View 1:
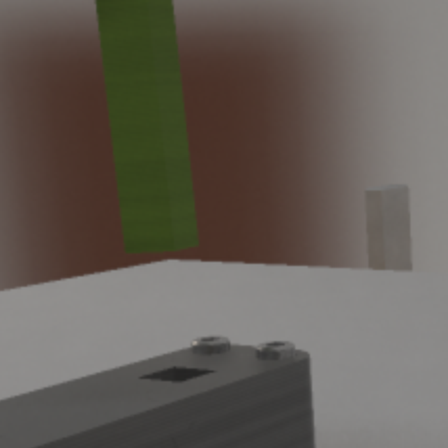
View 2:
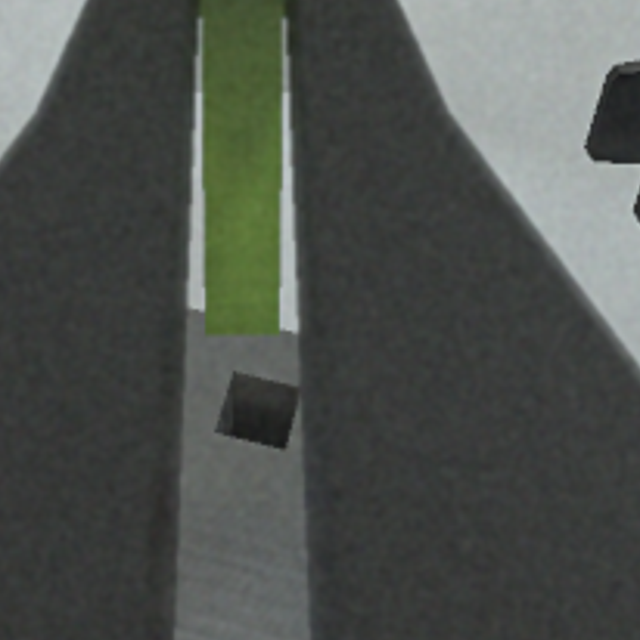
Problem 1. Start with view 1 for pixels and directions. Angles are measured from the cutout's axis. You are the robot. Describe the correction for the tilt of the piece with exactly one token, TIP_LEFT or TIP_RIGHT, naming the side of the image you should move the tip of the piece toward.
TIP_LEFT

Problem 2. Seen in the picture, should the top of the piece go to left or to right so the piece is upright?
right

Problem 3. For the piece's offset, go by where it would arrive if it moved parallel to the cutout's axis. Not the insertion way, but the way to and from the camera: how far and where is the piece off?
3 mm too far from the camera

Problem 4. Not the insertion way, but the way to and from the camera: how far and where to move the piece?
3 mm closer to the camera

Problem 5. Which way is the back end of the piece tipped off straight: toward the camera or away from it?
The back end is tipped away from the camera.

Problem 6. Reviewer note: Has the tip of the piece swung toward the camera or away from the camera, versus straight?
The tip has swung 2° toward the camera.
